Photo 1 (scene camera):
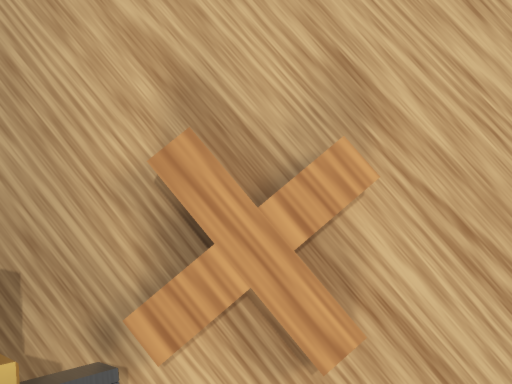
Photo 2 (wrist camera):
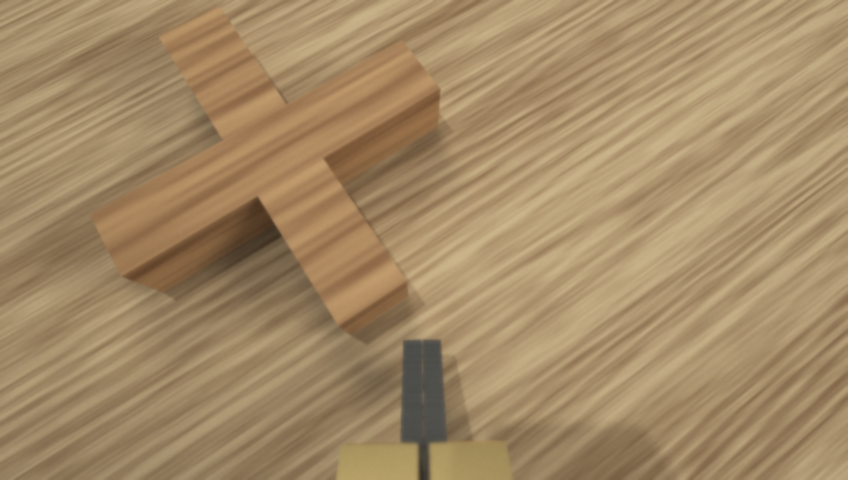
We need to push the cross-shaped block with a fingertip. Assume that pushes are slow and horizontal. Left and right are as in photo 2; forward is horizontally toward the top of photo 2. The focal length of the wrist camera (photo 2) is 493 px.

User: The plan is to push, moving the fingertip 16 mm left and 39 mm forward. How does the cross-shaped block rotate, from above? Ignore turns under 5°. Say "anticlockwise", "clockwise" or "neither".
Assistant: anticlockwise

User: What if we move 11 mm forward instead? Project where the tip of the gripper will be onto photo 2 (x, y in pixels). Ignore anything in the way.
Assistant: [422, 320]

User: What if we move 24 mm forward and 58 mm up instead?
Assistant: [422, 195]
